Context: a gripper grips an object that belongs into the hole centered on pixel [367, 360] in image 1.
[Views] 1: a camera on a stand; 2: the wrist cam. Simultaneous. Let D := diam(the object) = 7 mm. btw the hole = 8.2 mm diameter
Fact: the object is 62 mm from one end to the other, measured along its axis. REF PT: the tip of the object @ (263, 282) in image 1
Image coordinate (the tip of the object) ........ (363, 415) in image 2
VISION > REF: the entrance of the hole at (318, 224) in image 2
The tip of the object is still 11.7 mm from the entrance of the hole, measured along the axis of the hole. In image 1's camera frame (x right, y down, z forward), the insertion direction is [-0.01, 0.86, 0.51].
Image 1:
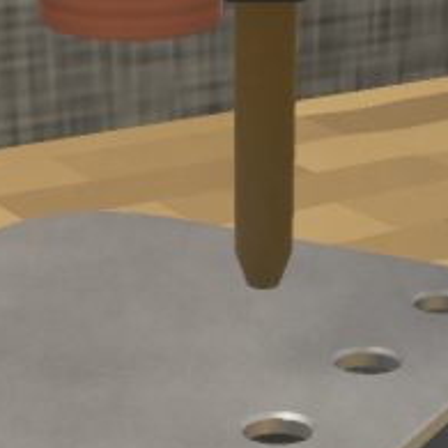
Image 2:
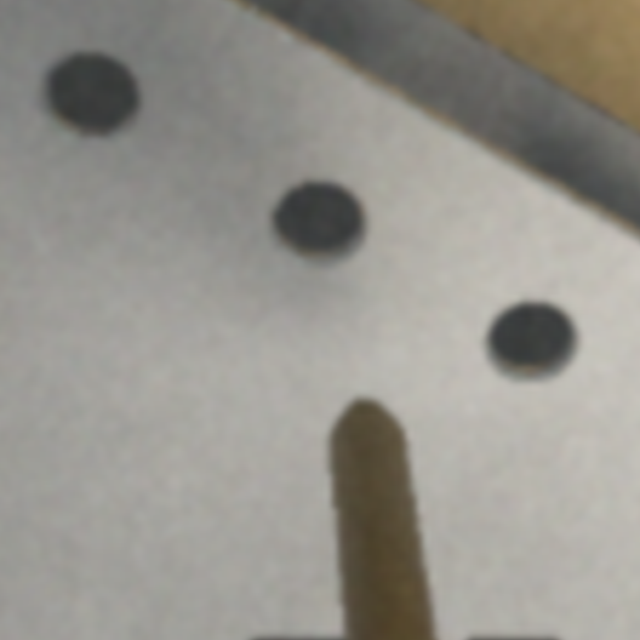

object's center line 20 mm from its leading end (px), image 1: (264, 117)
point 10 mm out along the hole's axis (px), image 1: (370, 283)
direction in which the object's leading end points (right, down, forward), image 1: [-0.02, 0.84, 0.55]
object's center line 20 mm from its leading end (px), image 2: (380, 549)
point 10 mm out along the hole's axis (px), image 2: (317, 275)
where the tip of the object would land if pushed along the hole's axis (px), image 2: (361, 349)
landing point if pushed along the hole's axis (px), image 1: (262, 374)
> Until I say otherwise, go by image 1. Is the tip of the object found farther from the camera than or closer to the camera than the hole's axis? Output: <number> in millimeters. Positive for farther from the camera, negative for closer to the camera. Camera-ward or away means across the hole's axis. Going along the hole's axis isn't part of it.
-5.3
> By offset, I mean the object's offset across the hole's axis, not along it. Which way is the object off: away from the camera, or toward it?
toward
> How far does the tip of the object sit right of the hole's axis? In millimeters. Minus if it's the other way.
-13.0
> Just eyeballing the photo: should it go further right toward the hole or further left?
It should go further right.
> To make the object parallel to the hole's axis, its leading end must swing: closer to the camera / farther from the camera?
closer
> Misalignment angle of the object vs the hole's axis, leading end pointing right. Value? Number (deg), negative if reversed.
-1
